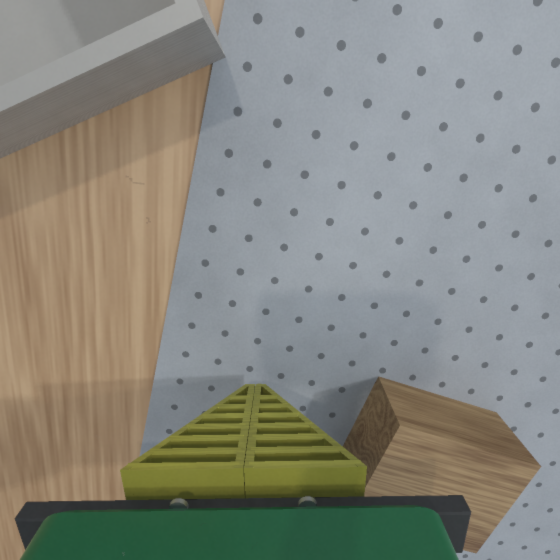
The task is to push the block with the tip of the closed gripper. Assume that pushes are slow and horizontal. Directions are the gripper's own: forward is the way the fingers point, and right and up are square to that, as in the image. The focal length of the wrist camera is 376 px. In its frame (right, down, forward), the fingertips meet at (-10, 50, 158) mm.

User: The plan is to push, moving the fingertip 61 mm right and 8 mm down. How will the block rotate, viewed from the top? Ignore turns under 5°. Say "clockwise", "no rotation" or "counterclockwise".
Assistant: clockwise

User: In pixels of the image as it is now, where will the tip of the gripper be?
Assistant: (398, 412)

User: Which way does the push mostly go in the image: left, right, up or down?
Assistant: right

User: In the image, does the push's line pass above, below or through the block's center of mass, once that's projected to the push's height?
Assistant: Above it
